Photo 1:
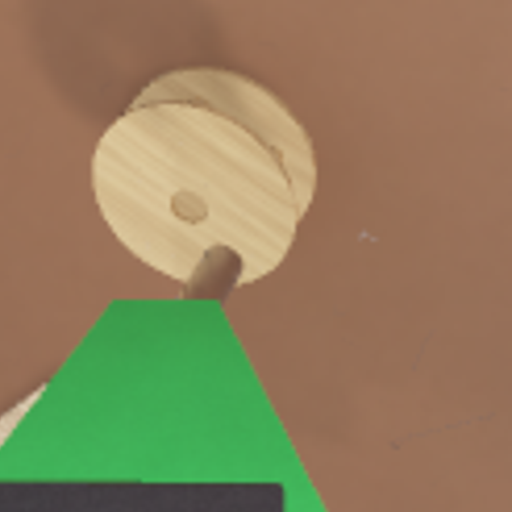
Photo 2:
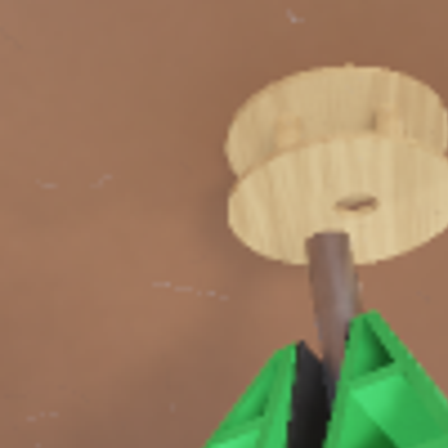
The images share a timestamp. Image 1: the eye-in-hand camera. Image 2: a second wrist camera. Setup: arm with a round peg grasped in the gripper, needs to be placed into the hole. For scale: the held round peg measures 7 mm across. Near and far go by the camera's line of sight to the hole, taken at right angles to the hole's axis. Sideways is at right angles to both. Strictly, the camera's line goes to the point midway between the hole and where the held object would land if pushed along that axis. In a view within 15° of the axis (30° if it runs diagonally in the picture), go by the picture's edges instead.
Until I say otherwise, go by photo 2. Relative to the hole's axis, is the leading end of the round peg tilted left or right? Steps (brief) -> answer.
Leading end at (327, 241)
10 mm back along its center line: (337, 302)
If it were straight, that would be at (332, 302)
The difference has a component of 5.1 px right
At about 6.99 px/mm, that's 5.1 / 6.99 = 0.7 mm
Its tail end leans asin(0.7 / 10) = 4° that way, so its leading end points left
=> left
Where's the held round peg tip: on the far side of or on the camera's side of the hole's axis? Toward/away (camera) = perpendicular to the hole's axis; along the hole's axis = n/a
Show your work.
Photo 2: leading end at (327, 241), hole at (356, 206)
Photo 1: leading end at (224, 261), hole at (188, 206)
Let g be the gap along the axis, d the offset away from photo 2's camera, and s the offset to the right in photo 2
s ≈ -5.1 mm
In photo 2 it looks 4.8 mm out along the axis: 0.85 g + 0.53 d + 0.01 s = 4.8
In photo 1 it looks 9.8 mm across the axis (right is positive): -1.0 d - 0.04 s = 9.8
Solving: g = 11.7 mm, d = -9.6 mm
=> camera's side
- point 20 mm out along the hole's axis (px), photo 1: (143, 276)
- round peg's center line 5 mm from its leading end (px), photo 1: (212, 280)
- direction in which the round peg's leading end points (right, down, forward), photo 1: [0.39, -0.49, 0.78]
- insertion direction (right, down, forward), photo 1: [0.34, -0.46, 0.82]
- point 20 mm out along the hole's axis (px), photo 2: (369, 317)
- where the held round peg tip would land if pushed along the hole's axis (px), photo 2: (321, 177)
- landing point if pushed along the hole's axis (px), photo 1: (246, 220)
